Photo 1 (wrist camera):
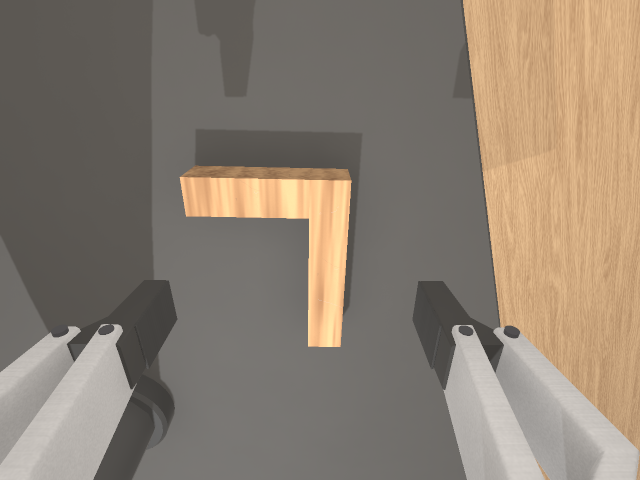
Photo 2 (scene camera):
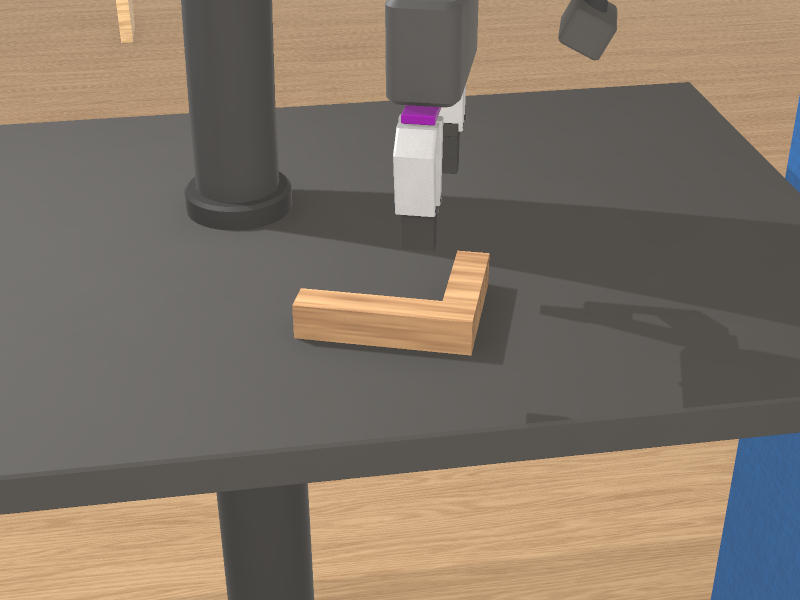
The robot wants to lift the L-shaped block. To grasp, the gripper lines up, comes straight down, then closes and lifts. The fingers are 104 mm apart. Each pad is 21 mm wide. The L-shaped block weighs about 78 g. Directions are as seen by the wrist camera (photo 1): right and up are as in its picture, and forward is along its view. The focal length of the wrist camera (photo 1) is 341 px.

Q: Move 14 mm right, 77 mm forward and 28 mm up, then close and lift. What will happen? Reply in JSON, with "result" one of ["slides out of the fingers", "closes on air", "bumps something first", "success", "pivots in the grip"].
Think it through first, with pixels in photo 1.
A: Open fingertips: (244, 237) and (403, 237)
Their height above the table: 17 mm
Way in: clear.
The fingers overlap it by 10 mm from their tips.
Width at the pads: 23 mm
Once gripped, the pads press on it head-on.
Weight: about 78 g
Center of mass: (300, 238), 18 mm horizontally from the middle of where it's gripped
The pads can hold that.
Answer: {"result": "success"}

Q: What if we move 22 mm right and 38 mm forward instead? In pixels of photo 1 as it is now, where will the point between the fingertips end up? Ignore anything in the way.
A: (340, 288)

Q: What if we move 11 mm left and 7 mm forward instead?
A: (271, 297)
